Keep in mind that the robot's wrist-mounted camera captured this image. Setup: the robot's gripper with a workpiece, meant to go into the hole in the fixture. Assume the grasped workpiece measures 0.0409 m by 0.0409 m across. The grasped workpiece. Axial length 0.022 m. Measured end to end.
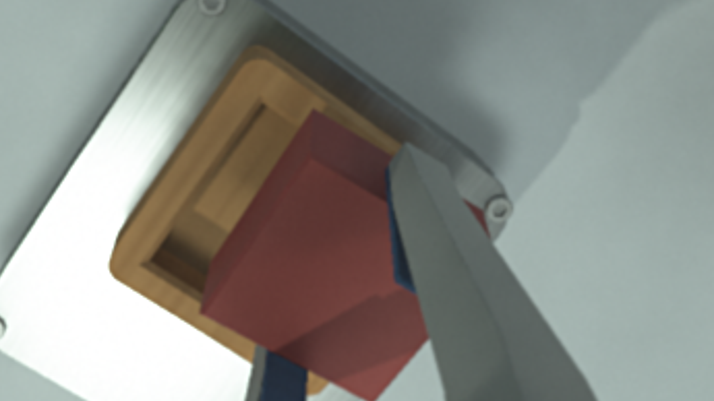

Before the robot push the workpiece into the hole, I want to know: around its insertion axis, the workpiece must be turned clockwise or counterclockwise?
Clockwise
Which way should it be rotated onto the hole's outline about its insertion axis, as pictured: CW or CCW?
CW
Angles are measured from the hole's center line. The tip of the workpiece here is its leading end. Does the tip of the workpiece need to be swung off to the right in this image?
No.
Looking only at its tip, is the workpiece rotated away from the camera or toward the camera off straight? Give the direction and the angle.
Toward the camera, 6°
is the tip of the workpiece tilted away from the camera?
no
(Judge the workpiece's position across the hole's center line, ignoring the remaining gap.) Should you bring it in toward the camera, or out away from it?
Out away from it
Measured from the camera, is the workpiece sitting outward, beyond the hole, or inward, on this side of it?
Inward
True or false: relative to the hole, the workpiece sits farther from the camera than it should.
False
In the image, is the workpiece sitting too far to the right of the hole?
Yes
